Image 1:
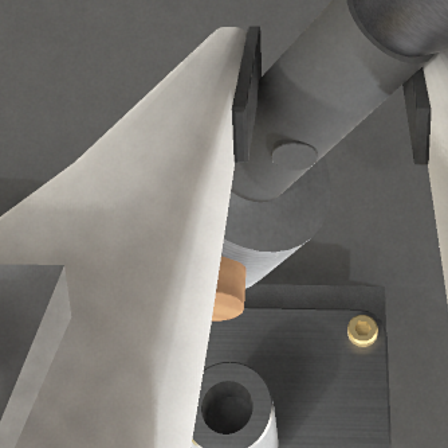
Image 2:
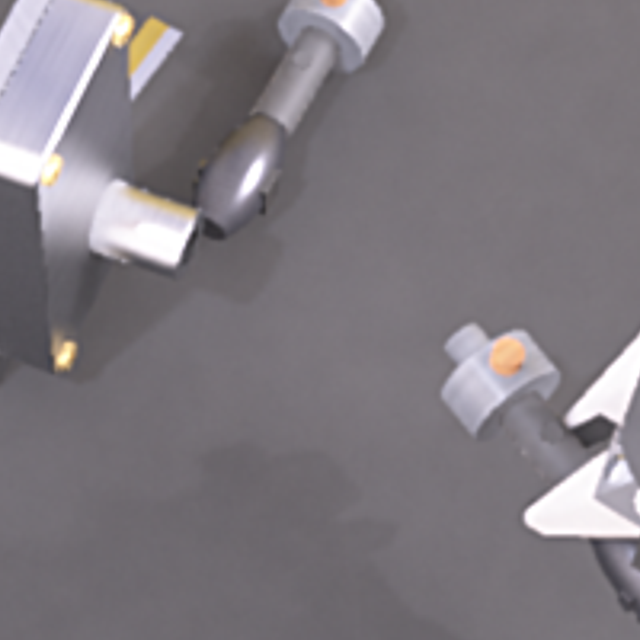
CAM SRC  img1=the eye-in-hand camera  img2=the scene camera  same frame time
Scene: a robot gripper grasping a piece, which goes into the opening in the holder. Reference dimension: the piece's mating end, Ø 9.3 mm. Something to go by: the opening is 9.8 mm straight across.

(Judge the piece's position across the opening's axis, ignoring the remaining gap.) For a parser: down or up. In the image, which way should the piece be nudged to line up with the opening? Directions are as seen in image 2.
down
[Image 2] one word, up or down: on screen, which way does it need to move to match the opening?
down
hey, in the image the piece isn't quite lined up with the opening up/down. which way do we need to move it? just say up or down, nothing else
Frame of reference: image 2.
down
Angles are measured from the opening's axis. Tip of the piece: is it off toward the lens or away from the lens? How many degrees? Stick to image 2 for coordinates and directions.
Away from the lens, 15°
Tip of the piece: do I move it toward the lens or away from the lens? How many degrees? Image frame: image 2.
Toward the lens, 15°
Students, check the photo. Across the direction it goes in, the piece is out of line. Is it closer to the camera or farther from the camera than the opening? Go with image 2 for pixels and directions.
Farther
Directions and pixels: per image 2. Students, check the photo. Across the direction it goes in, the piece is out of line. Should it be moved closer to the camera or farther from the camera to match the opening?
Closer
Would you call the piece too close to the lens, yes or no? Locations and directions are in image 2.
No
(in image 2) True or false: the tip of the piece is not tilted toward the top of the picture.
False
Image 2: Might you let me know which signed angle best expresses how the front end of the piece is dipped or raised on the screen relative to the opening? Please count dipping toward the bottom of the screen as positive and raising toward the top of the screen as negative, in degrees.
-30°
